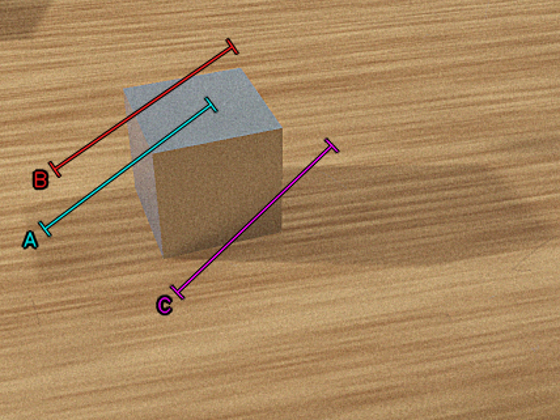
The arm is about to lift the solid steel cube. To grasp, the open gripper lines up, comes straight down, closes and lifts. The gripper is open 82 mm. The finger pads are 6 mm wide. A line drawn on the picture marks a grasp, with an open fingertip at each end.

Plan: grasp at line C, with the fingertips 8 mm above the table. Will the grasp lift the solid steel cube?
No
